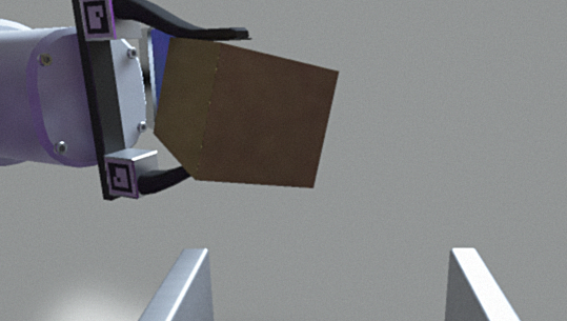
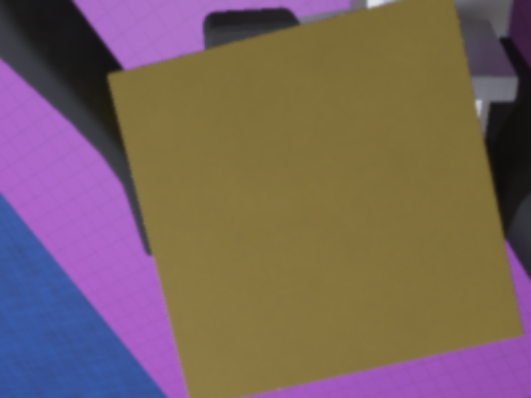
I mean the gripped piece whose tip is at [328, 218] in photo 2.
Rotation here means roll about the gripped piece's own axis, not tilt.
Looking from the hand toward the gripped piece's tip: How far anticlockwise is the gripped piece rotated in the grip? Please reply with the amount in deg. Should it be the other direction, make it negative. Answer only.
+16
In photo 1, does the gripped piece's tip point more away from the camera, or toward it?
toward
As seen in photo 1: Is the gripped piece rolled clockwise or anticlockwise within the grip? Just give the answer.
clockwise
